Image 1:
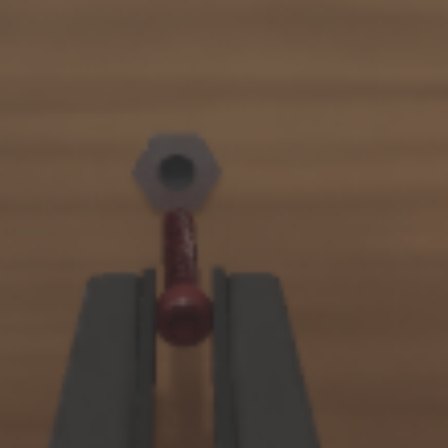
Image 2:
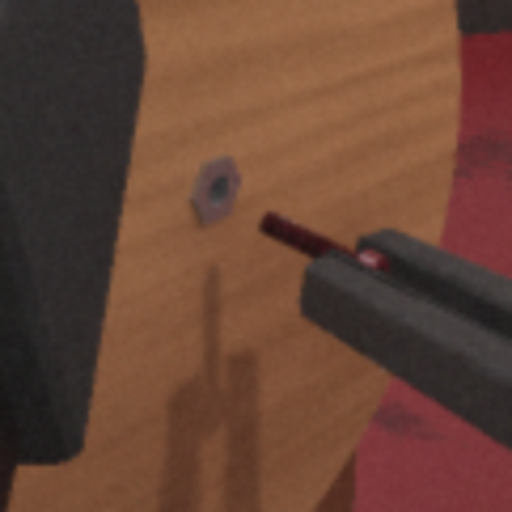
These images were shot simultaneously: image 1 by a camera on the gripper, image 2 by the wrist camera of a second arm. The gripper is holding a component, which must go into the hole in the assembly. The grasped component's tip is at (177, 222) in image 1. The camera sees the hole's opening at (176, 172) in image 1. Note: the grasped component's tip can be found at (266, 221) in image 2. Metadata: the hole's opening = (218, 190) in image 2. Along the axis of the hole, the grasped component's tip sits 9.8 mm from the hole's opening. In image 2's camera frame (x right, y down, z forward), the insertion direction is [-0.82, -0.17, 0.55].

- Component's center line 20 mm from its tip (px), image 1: (183, 318)
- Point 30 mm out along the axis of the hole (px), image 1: (177, 271)
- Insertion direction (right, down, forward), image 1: [-0.01, -0.17, 0.99]
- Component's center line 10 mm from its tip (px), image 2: (317, 247)
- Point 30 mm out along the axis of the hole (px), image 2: (373, 240)
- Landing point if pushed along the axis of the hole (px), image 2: (218, 205)
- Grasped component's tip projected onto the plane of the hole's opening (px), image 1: (177, 192)
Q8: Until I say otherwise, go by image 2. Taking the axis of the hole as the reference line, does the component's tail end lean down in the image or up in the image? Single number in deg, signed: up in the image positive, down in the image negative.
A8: -7
